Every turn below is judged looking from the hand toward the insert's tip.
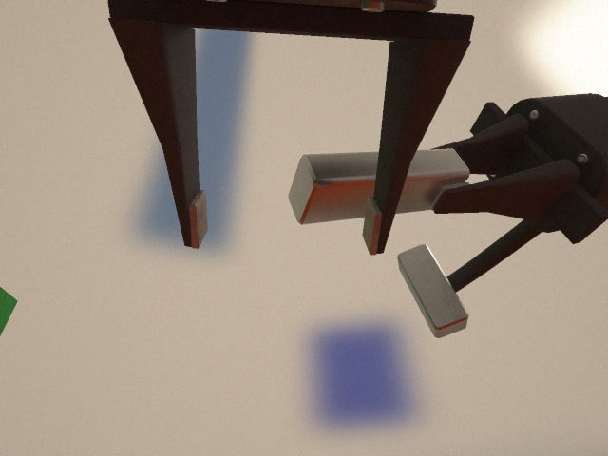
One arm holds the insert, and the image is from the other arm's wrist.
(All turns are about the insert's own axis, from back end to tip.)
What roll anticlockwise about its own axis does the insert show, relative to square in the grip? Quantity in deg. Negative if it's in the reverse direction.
3
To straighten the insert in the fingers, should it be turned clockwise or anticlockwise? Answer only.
clockwise
